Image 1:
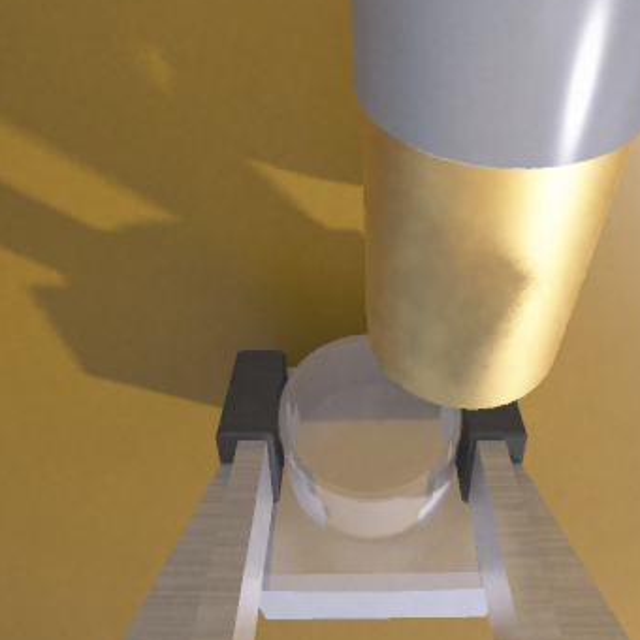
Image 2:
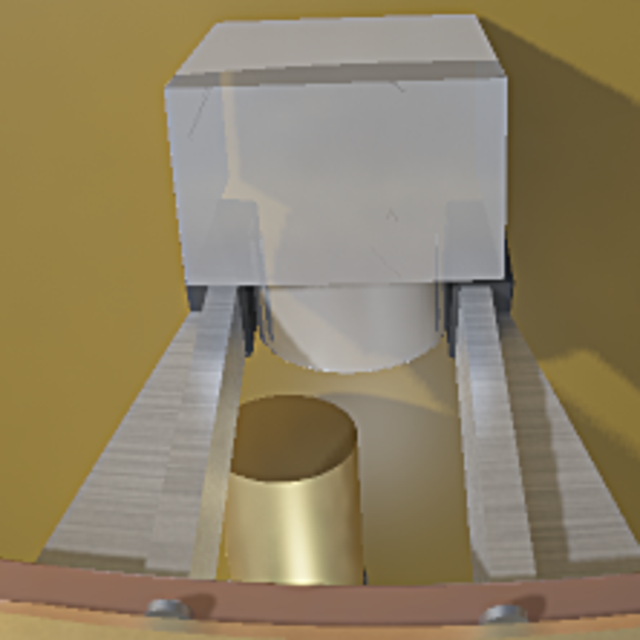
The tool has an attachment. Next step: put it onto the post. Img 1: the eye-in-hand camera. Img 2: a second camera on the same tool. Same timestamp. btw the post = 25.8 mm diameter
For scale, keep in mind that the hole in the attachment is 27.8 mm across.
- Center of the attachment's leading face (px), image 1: [369, 408]
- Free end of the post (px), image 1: [460, 324]
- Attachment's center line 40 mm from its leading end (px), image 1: [372, 503]
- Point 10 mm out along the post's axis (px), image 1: [454, 365]
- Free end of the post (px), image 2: [283, 436]
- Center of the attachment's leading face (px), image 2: [352, 321]
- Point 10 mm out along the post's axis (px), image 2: [279, 389]
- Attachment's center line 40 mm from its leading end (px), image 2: [341, 83]
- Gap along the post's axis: 23.1 mm
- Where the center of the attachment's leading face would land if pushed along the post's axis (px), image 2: [357, 434]
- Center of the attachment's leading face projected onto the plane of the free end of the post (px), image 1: [367, 323]
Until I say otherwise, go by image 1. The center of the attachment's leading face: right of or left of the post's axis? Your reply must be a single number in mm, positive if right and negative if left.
-12.8
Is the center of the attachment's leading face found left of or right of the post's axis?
Left
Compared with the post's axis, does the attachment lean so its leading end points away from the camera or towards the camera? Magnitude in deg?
0°
